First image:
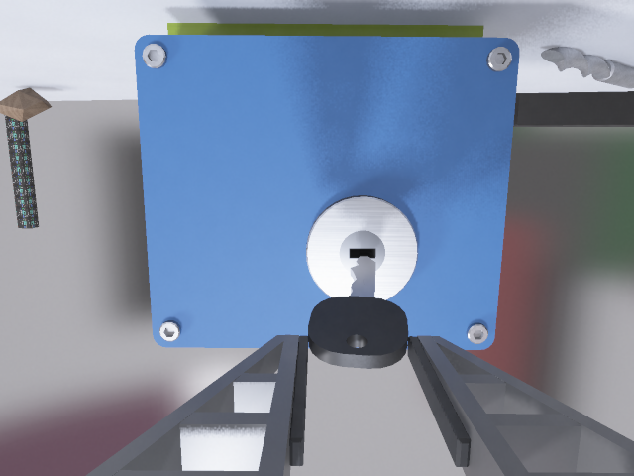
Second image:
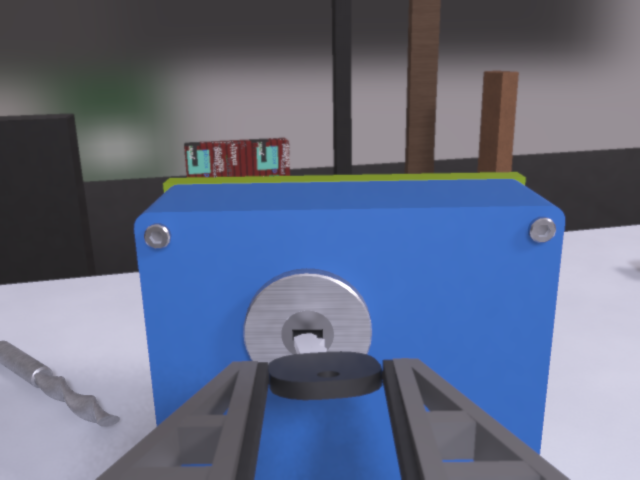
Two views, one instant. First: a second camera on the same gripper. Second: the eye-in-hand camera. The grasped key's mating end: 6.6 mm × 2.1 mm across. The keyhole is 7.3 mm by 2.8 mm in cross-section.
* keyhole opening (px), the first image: (362, 253)
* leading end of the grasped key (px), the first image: (363, 259)
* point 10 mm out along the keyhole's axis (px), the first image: (366, 262)
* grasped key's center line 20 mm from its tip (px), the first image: (360, 301)
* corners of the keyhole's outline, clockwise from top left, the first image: (349, 248), (375, 248), (375, 258), (348, 258)
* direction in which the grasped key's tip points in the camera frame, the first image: [0.13, -0.43, 0.90]
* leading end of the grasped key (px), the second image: (307, 338)
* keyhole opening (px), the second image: (307, 334)
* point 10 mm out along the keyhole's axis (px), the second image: (306, 354)
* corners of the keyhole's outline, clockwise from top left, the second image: (292, 329), (322, 329), (323, 339), (292, 340)
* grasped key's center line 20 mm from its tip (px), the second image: (317, 359)
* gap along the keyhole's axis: 3.6 mm
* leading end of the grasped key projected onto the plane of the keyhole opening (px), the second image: (307, 331)
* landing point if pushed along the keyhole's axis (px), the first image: (362, 256)
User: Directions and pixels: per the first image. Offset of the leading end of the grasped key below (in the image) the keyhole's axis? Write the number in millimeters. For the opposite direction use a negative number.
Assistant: +0.9
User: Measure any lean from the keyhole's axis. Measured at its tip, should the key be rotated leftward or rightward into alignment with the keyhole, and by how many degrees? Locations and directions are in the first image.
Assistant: Leftward, 7°
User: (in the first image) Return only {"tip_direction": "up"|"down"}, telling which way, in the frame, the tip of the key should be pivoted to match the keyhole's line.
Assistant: {"tip_direction": "down"}
